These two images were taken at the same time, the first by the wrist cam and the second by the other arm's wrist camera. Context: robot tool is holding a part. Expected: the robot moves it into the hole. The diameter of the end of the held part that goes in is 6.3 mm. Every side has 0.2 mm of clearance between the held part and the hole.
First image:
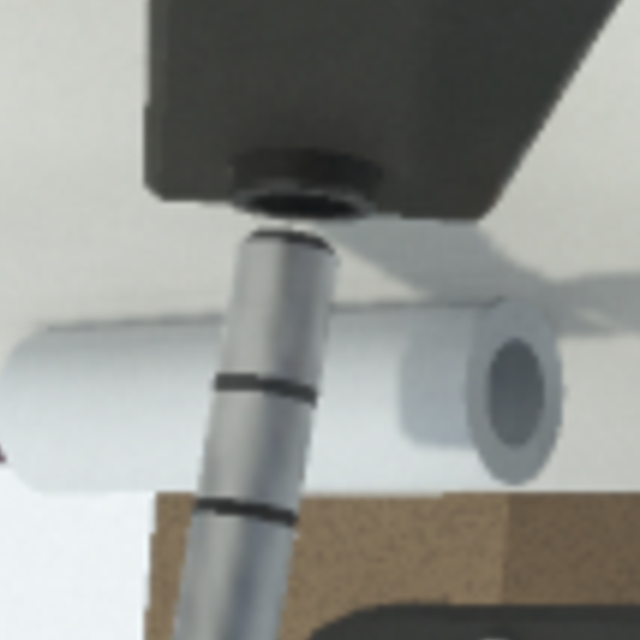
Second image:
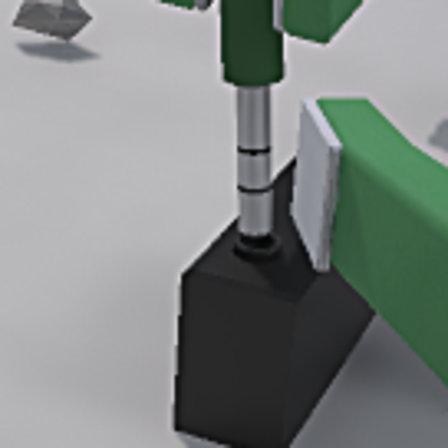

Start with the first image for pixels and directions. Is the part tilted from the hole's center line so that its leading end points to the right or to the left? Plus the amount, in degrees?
Right, 4.6°
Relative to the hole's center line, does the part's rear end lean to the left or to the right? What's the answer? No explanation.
Left
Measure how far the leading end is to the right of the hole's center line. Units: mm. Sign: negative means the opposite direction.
-0.5
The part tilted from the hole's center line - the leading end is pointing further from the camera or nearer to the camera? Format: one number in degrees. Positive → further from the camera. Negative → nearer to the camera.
0.4
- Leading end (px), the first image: [290, 237]
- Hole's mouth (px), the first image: [302, 205]
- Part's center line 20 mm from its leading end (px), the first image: [237, 563]
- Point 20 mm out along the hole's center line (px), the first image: [274, 536]
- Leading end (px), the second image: [255, 232]
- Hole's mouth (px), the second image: [258, 240]
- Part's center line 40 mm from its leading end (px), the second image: [251, 22]
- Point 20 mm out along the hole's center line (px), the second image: [265, 141]
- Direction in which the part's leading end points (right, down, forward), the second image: [0.08, 0.94, 0.33]
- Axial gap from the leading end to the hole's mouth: 1.9 mm
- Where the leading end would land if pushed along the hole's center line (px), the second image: [254, 241]
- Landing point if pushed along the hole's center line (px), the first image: [293, 206]
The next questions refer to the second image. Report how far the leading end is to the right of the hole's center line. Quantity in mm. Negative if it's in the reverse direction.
-0.6
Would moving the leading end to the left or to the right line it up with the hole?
Right
